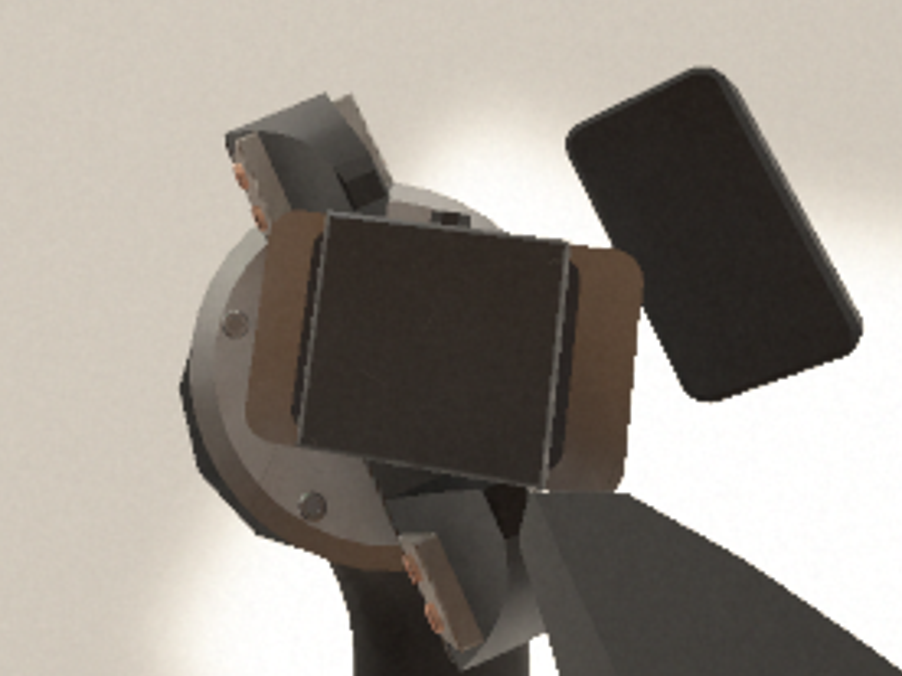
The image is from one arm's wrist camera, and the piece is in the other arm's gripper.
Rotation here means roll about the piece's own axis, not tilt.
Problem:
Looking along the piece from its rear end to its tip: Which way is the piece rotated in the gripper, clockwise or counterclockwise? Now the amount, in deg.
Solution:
32° counterclockwise
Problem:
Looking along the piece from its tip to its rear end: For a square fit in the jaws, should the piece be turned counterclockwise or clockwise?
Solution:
counterclockwise
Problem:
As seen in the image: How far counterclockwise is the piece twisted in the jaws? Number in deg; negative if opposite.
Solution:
-32
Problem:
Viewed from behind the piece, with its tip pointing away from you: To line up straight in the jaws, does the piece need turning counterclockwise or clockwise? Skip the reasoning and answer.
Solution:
clockwise
